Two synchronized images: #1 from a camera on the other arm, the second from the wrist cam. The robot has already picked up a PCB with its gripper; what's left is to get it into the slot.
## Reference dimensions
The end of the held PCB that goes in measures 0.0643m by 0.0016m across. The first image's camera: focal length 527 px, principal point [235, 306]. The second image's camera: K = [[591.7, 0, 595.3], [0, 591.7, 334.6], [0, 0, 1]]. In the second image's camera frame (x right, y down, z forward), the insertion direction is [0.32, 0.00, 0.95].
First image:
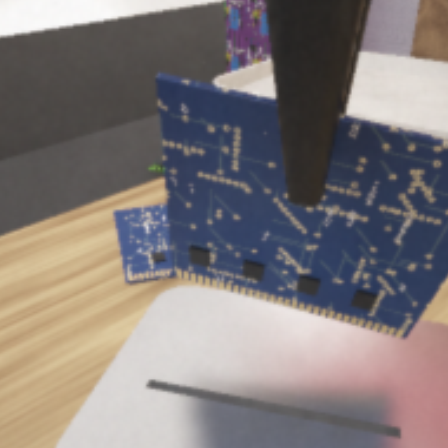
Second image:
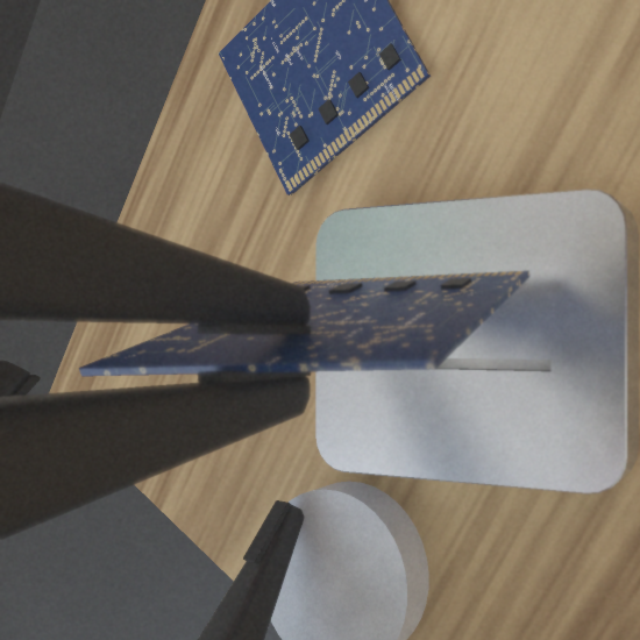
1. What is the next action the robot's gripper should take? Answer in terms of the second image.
Tilt the PCB's rear end 19° toward the top of the picture and 11° further from the camera, pivoting on its leading end. Shift the PCB 22.7 mm toward the bottom of the picture and 0.8 mm nearer to the camera. Then slide it straight in.
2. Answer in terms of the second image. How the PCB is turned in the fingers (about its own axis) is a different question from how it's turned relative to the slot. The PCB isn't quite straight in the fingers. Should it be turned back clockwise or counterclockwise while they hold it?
It should be turned back clockwise, 2 degrees.
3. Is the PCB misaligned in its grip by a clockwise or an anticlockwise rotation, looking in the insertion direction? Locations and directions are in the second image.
Anticlockwise
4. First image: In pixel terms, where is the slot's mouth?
[266, 406]
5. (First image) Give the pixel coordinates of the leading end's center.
[287, 305]
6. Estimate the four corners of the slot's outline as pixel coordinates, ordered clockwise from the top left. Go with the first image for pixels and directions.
[149, 379], [401, 428], [400, 438], [144, 387]
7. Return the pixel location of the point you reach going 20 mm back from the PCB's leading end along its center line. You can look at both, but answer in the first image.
[298, 260]
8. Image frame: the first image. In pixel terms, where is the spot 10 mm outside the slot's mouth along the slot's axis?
[267, 378]
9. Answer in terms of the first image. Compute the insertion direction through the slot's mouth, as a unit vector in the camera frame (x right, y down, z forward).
[0.02, 0.80, 0.60]
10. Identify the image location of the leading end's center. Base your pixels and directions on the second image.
[409, 278]
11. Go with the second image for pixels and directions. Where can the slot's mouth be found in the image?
[443, 363]
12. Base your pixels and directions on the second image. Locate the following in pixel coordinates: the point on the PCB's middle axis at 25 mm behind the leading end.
[360, 306]
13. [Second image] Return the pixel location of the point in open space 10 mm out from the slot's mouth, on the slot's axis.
[423, 365]
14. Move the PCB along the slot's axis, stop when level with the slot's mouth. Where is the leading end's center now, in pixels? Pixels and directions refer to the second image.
[443, 283]
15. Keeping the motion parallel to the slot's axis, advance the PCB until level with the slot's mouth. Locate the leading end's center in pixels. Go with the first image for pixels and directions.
[284, 348]
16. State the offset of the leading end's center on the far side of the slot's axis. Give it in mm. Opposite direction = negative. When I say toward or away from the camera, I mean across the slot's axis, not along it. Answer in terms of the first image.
22.3
